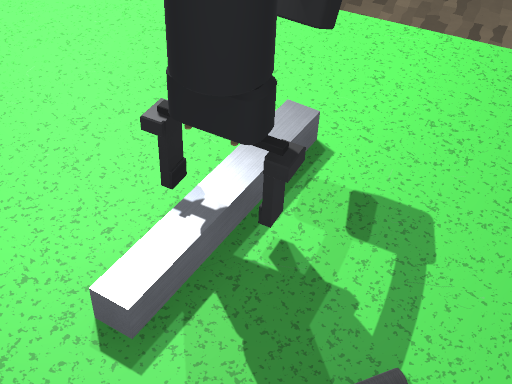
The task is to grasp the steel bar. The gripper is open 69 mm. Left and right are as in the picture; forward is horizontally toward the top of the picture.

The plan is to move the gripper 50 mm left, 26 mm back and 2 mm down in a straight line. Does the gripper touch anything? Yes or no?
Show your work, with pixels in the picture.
Path of the gripper's tip: (221, 198) to (146, 225)
Height above the table: 18 mm to 16 mm
After 37 mm, a finger hits the steel bar at (222, 212).
Answer: Yes
